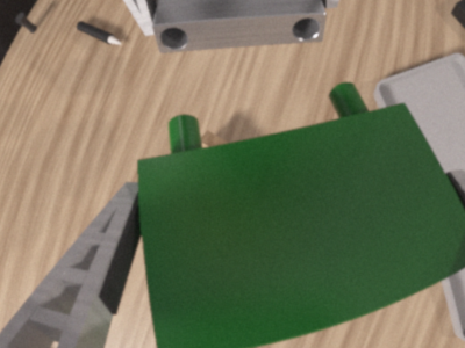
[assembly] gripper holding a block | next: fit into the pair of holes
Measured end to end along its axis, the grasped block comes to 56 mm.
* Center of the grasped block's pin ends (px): (265, 106)
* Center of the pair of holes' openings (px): (240, 33)
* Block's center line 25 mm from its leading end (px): (292, 190)
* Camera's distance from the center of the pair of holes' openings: 10.9 cm
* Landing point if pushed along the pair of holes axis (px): (256, 32)
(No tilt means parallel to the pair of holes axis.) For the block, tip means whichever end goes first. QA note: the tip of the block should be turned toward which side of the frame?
Right
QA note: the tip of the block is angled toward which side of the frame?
Left
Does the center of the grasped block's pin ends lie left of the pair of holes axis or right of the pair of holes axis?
Right
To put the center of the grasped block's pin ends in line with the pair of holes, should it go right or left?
Left
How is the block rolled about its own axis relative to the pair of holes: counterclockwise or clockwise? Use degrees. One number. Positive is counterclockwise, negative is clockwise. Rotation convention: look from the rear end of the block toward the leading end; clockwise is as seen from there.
0
